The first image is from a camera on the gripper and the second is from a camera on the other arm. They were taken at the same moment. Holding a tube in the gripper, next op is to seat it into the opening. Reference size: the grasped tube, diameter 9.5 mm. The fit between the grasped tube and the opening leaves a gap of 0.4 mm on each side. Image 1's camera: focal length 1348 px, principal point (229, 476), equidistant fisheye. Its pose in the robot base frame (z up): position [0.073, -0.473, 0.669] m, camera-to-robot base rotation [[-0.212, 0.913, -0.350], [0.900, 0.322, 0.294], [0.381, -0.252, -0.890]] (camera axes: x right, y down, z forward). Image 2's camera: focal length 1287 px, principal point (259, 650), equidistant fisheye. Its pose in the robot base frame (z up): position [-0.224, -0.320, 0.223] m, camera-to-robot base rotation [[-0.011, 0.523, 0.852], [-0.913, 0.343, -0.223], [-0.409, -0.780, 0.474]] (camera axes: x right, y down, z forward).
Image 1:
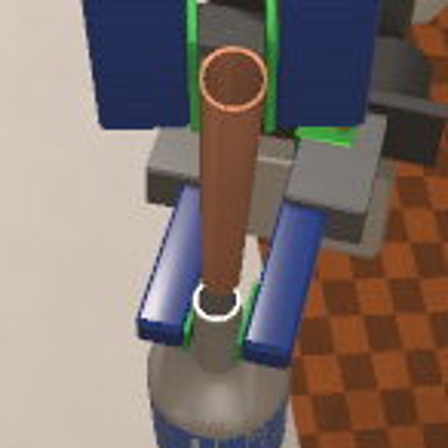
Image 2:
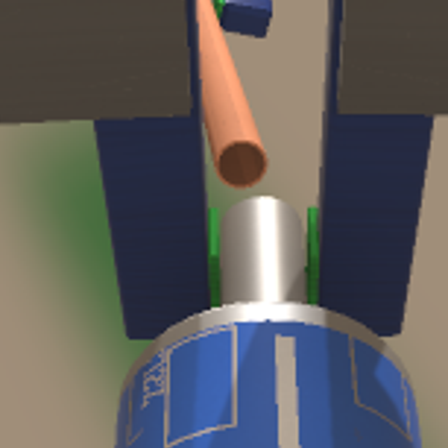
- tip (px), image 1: (220, 275)
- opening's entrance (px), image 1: (217, 299)
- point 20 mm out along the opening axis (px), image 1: (216, 261)
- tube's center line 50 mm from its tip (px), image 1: (223, 226)
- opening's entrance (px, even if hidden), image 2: (261, 226)
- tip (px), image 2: (241, 164)
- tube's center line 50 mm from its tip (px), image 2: (219, 89)
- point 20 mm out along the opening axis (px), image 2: (259, 154)
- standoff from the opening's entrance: 27.8 mm
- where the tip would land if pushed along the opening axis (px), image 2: (242, 264)
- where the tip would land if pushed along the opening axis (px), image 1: (221, 329)
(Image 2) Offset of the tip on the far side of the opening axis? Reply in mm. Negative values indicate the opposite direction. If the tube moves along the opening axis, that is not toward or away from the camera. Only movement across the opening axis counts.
7.9
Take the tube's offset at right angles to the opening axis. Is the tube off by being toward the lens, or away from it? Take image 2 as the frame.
Away from the lens, 7.9 mm.
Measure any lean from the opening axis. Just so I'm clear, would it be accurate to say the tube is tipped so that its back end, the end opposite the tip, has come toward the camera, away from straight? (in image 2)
No
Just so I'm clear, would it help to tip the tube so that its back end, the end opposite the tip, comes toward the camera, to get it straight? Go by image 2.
Yes
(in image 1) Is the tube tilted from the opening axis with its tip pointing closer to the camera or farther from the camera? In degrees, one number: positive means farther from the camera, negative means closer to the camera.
18
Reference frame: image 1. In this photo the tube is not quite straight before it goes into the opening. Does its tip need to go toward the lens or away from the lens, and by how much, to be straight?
Toward the lens, 18°
